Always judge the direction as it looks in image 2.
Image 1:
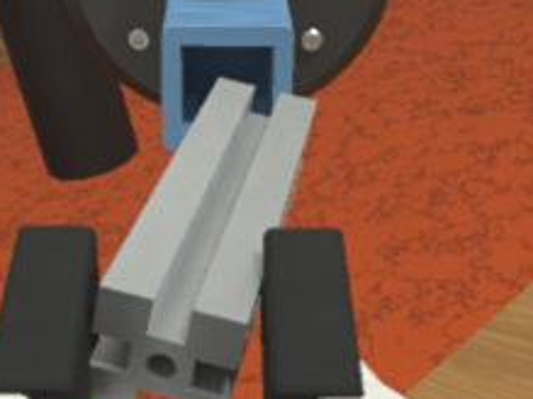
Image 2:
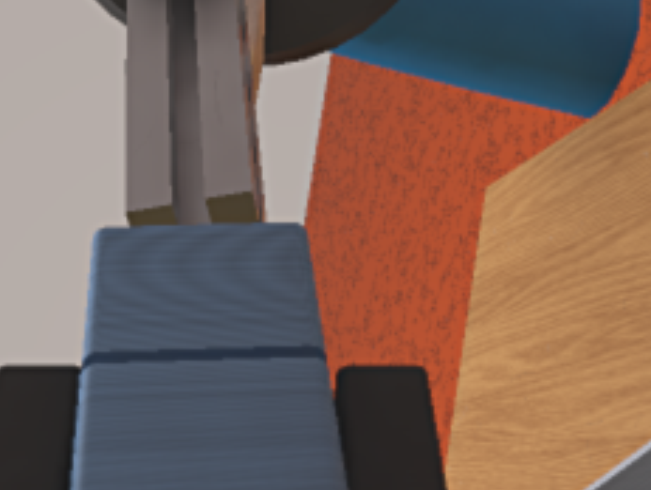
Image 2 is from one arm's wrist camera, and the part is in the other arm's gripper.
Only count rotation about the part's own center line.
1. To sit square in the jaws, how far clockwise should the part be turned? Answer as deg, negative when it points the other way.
10
